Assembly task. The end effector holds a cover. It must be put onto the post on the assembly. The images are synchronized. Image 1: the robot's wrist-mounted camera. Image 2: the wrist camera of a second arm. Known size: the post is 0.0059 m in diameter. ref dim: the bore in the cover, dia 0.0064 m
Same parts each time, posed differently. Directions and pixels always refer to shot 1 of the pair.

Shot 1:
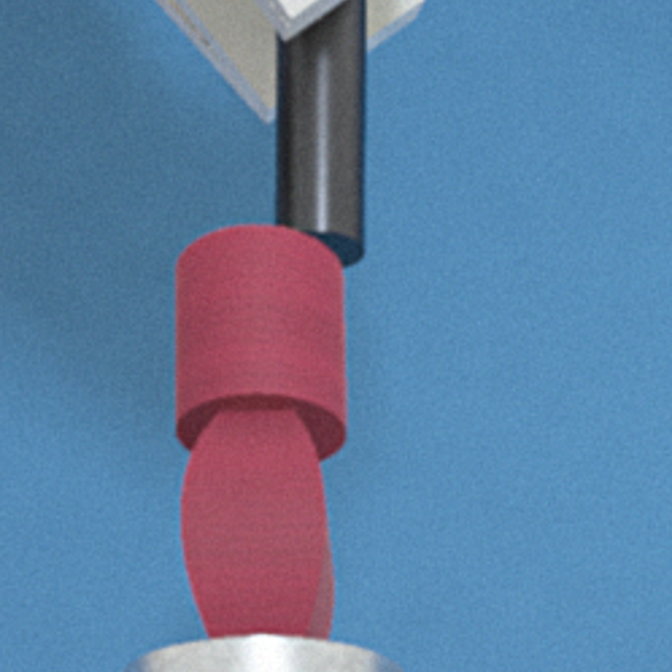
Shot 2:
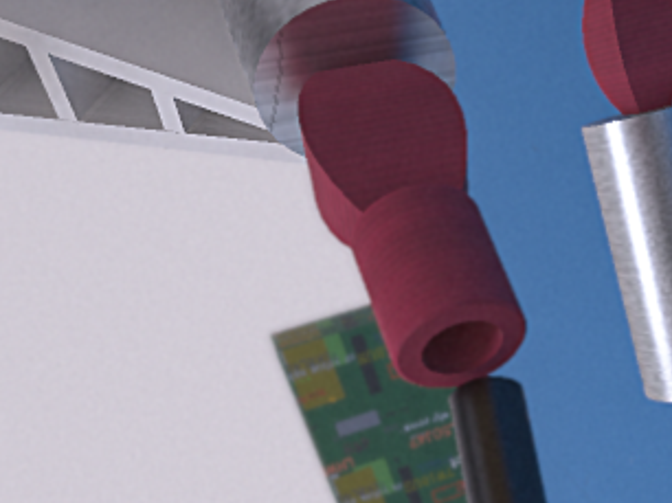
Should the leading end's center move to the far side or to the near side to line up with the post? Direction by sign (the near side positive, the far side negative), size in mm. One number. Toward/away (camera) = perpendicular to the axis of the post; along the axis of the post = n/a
-1.3

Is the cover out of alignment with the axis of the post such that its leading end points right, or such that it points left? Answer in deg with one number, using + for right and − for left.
-1

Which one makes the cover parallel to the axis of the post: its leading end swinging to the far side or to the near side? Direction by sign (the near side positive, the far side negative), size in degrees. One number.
9

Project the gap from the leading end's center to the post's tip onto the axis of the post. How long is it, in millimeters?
2.2 mm

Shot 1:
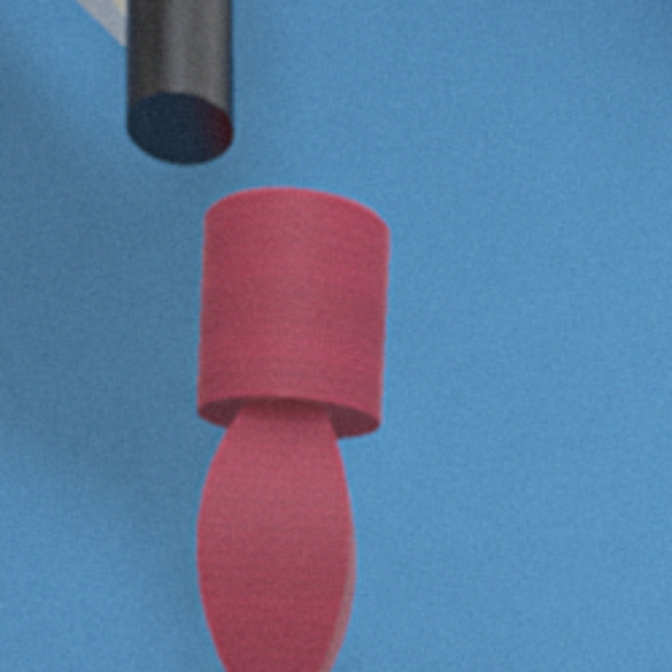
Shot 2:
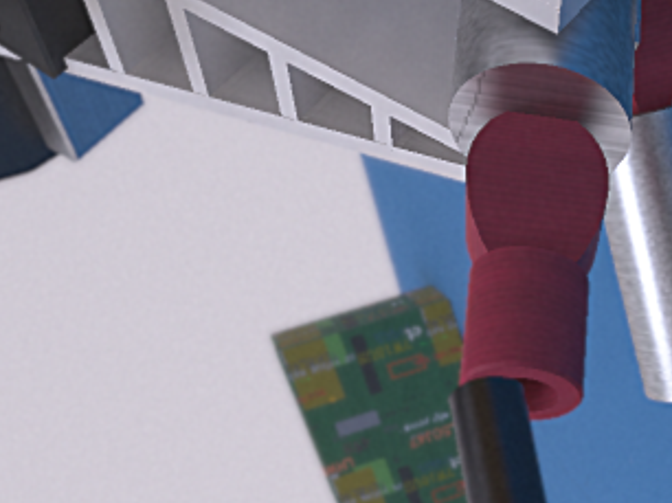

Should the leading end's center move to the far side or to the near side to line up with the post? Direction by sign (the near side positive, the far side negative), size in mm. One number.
3.0

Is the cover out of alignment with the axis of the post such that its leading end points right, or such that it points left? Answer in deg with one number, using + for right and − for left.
3

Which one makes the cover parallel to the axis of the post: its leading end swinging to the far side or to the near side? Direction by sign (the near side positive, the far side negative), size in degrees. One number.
-14

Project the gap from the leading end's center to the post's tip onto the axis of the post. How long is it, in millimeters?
3.3 mm
